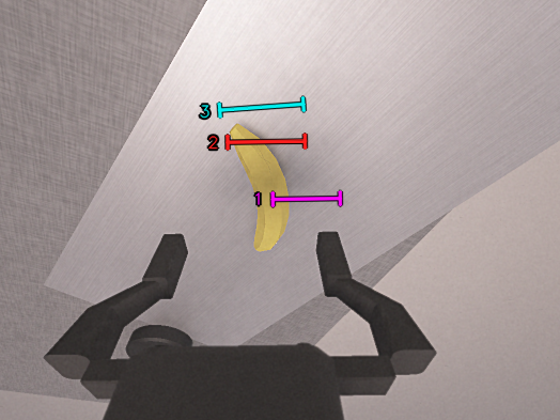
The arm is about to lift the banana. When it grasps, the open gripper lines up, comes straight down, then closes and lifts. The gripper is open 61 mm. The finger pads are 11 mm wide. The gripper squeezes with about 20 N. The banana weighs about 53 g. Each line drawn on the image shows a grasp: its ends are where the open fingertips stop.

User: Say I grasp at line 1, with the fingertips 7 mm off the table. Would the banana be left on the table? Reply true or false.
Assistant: true
